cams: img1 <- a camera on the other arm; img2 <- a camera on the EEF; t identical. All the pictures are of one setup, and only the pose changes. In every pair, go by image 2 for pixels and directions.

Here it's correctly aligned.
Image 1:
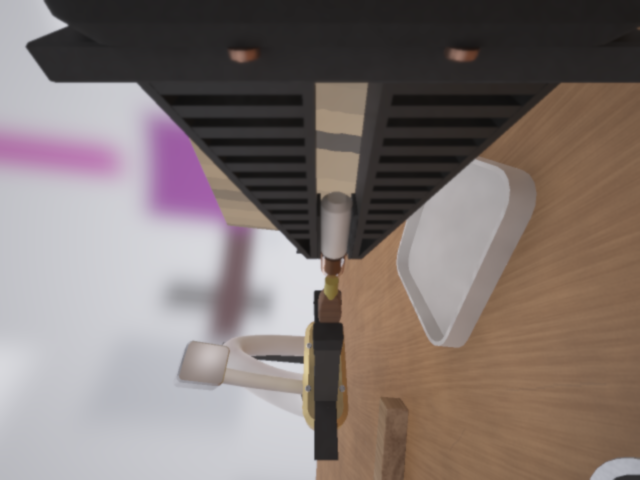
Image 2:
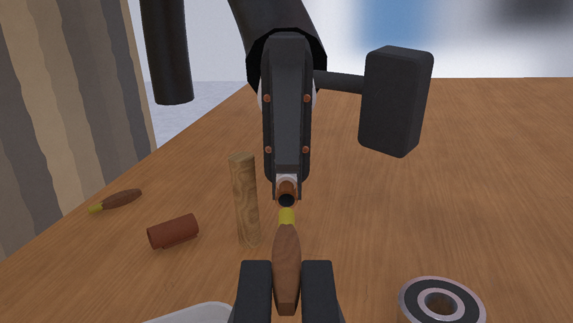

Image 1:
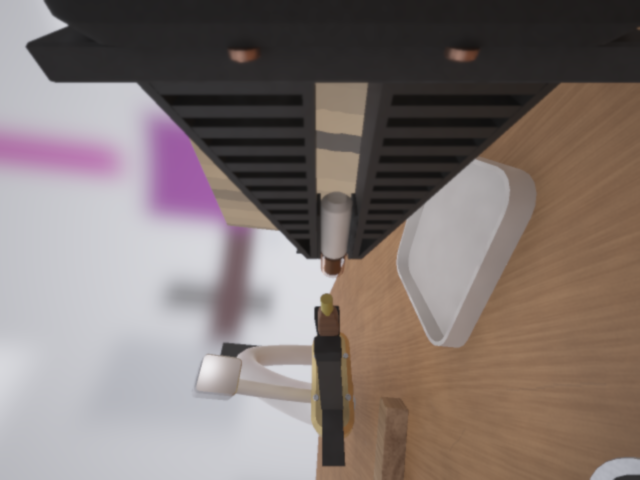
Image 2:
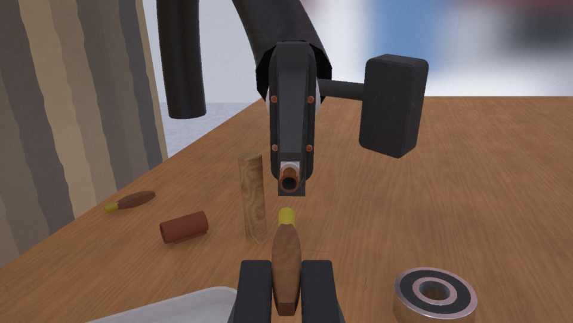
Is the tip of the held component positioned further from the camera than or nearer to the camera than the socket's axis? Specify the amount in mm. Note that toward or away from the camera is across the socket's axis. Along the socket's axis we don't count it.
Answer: 2 mm nearer
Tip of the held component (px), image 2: (286, 213)

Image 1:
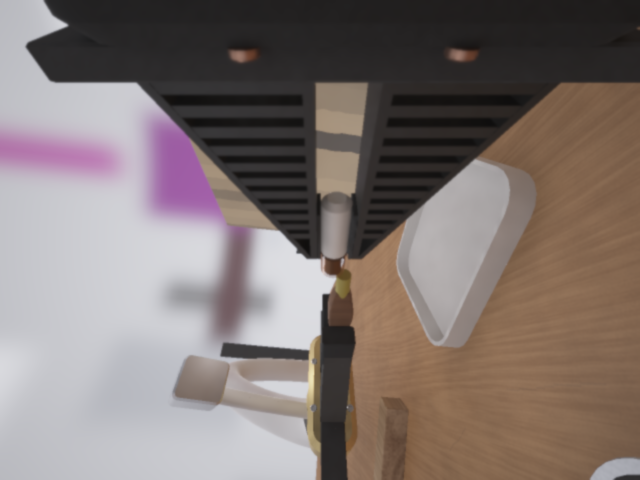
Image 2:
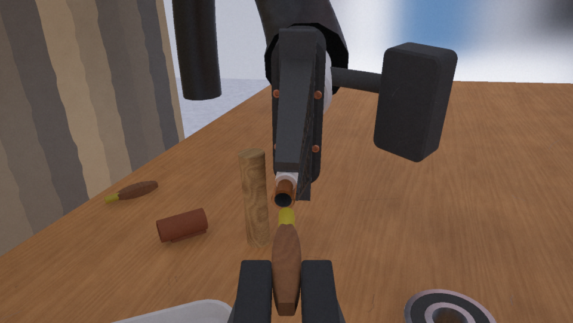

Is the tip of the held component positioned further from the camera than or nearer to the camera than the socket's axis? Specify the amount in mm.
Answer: 5 mm further
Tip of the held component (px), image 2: (286, 213)

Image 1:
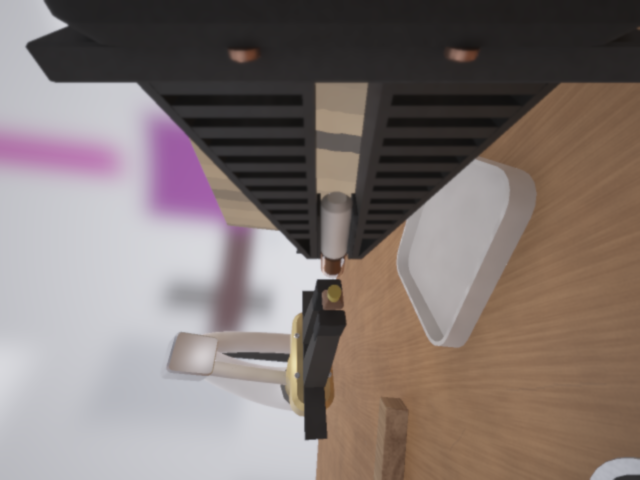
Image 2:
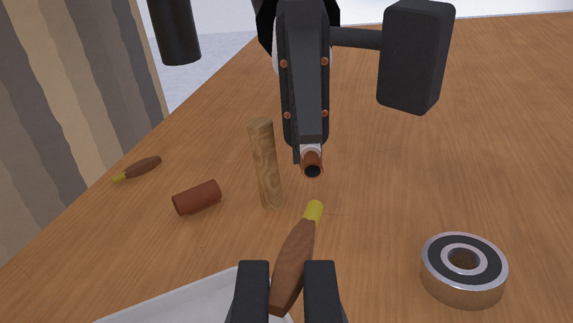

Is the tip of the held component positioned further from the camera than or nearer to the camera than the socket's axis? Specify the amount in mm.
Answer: 2 mm further
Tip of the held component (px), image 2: (316, 205)
